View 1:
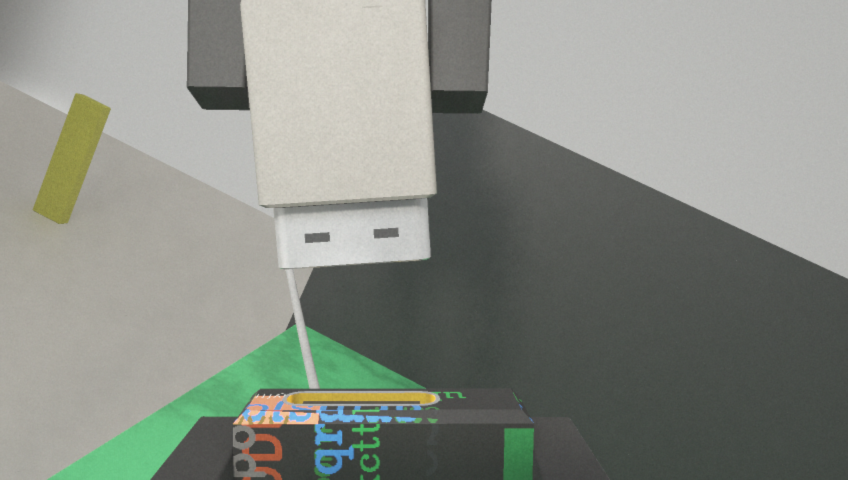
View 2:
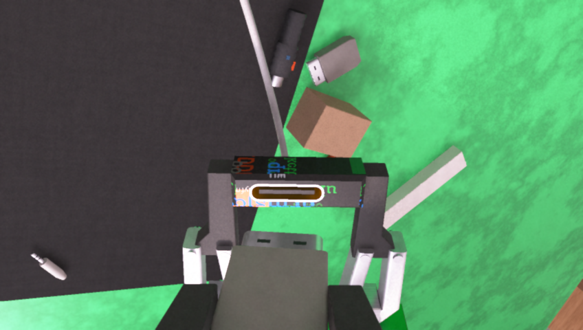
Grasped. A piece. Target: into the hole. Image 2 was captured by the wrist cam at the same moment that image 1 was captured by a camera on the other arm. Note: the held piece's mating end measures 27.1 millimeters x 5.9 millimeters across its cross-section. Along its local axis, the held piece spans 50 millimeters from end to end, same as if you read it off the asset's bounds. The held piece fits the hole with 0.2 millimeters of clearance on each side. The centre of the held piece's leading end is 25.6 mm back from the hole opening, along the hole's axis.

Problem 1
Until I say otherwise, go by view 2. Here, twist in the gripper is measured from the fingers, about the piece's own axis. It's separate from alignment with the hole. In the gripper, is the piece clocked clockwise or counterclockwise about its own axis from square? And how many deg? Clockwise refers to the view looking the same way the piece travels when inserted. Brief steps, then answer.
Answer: Across its leading end, its midline runs from (244, 236) to (322, 241)
Square in the fingers, that would run from (244, 236) to (322, 241)
So it's rolled about 0°
Answer: 0 degrees

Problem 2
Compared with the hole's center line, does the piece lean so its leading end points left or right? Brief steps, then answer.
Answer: Leading end at (283, 238)
30 mm back along its center line: (273, 307)
If it were straight, that would be at (281, 306)
The difference has a component of 7.9 px left
At about 3.52 px/mm, that's 7.9 / 3.52 = 2.2 mm
Its rear end leans asin(2.2 / 30) = 4° that way, so its leading end points right
Answer: Right

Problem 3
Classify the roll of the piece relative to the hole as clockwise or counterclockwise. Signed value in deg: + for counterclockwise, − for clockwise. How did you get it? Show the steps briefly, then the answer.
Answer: Across its leading end, its midline runs from (244, 236) to (322, 241)
Matched to the hole, that would run from (244, 236) to (322, 241)
So it's rolled about 0°
Answer: 0

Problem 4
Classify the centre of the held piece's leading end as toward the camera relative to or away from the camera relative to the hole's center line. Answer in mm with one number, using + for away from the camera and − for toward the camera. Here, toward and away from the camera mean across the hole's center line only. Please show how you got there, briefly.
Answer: View 2: leading end at (283, 238), hole at (286, 193)
View 1: leading end at (355, 262), hole at (361, 398)
Let g be the gap along the axis, d the offset away from view 2's camera, and s the offset to the right in view 2
s ≈ -1.0 mm
In view 2 it looks 15.6 mm out along the axis: 0.55 g + 0.84 d = 15.6
In view 1 it looks 23.6 mm out along the axis: 0.94 g - 0.33 d - 0.02 s = 23.6
Solving: g = 25.7 mm, d = 1.7 mm
Answer: 1.7
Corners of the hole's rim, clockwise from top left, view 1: (290, 392), (434, 392), (436, 404), (284, 404)
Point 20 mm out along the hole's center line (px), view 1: (361, 291)
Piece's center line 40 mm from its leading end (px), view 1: (337, 32)
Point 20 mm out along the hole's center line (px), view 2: (286, 224)
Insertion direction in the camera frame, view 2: [0.00, -0.49, 0.87]
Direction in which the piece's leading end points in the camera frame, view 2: [0.07, -0.51, 0.86]
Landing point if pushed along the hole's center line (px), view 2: (284, 197)
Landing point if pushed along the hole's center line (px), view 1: (355, 401)

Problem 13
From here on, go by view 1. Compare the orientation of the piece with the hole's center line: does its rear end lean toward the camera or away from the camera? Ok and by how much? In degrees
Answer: Toward, 1 degree

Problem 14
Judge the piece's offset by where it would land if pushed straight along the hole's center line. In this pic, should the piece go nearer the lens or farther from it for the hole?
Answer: Farther
